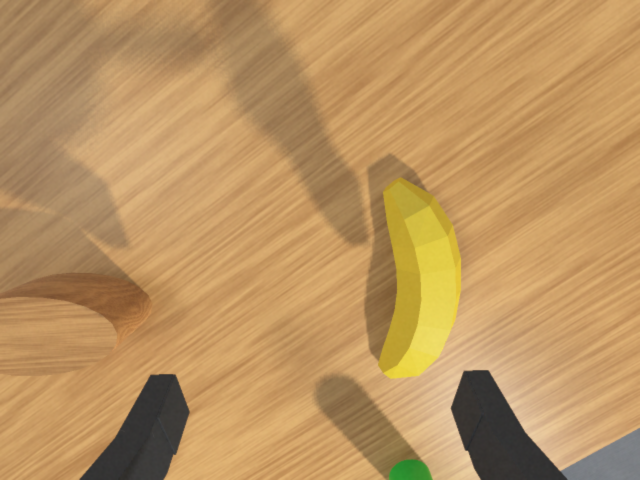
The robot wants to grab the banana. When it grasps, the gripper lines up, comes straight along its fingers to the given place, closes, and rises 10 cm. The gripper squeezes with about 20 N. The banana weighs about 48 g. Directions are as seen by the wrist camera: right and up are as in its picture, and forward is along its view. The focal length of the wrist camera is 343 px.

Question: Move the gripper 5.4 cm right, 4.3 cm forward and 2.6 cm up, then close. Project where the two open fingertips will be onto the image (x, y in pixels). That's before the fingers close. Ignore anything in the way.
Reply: [323, 305] and [528, 302]

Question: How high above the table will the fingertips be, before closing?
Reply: 1.0 cm

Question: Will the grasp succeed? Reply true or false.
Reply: true

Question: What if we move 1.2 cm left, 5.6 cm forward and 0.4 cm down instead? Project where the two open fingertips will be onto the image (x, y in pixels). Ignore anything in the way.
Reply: [202, 354] and [394, 352]

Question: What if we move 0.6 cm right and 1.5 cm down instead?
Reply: [198, 432] and [471, 428]

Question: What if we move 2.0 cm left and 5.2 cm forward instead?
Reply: [185, 349] and [380, 347]
